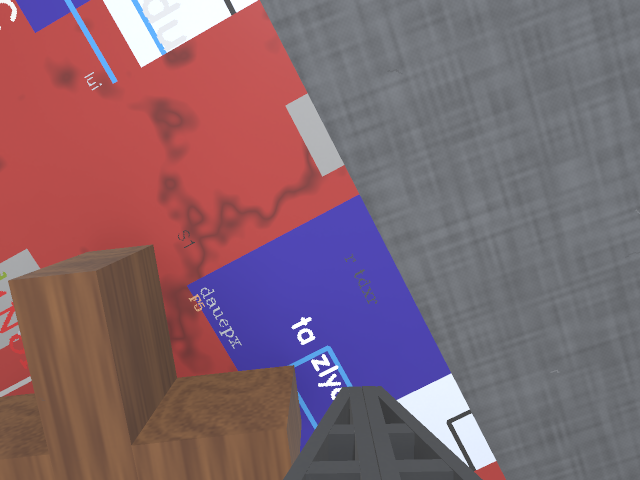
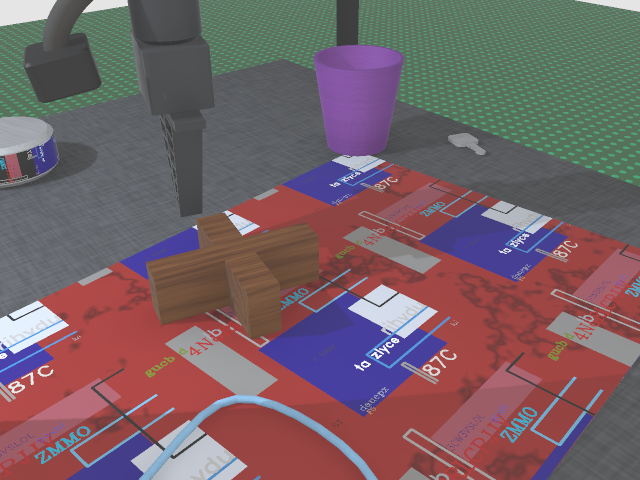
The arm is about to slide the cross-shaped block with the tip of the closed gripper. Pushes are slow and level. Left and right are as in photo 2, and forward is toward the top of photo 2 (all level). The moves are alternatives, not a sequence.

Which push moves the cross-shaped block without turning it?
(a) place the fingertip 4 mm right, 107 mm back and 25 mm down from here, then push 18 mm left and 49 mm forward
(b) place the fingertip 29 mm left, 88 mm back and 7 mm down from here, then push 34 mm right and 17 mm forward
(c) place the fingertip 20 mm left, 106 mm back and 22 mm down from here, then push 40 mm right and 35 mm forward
(b)

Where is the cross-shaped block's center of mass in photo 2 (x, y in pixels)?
[236, 271]
